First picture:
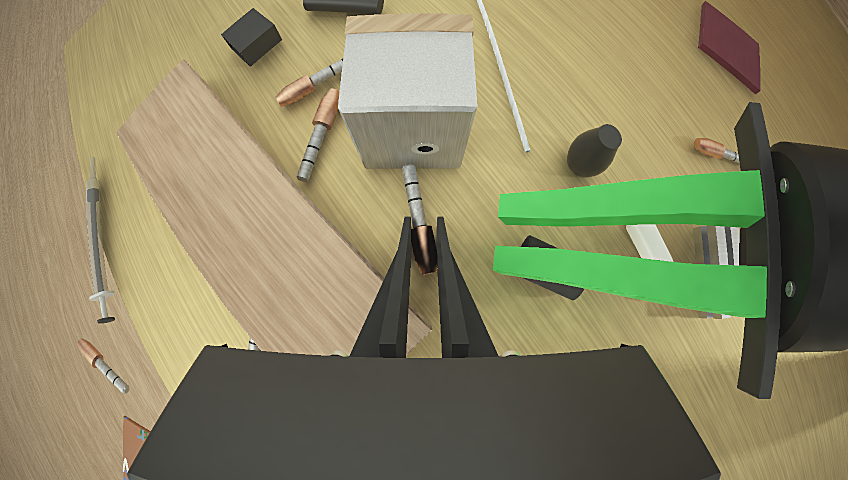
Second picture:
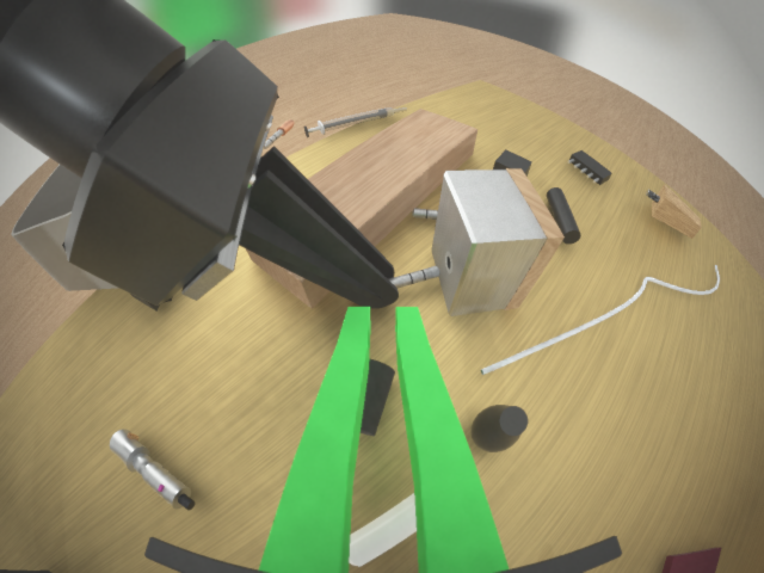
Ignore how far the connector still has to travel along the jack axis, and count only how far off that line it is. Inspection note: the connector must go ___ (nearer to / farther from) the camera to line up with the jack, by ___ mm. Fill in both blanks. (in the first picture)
Nearer to, 17.7 mm

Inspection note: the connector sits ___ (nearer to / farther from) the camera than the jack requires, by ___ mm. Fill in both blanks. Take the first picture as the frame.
Farther from, 17.7 mm

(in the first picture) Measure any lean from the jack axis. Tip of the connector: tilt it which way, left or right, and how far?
11° to the right

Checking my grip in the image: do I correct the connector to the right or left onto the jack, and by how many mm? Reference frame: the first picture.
Right, 7.4 mm
